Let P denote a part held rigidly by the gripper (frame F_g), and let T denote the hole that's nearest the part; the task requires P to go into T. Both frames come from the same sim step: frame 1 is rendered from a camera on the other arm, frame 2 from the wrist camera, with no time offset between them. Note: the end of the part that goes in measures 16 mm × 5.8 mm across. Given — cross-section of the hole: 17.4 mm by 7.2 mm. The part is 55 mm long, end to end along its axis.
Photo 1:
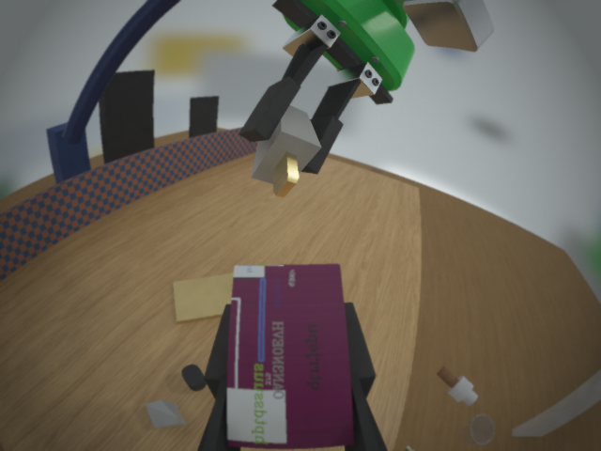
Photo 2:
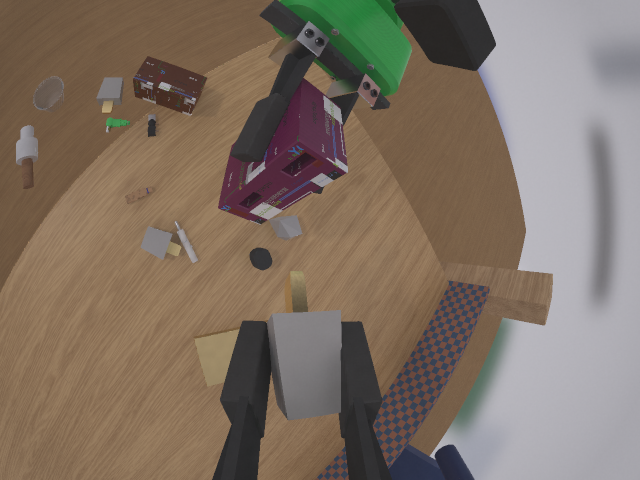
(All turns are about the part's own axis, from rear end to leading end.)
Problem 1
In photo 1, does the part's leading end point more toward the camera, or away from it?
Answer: Toward
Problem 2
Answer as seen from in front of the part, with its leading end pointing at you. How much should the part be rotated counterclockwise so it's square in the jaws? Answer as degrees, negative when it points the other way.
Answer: -13
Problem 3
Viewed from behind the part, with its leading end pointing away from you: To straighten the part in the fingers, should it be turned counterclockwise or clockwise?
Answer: Counterclockwise
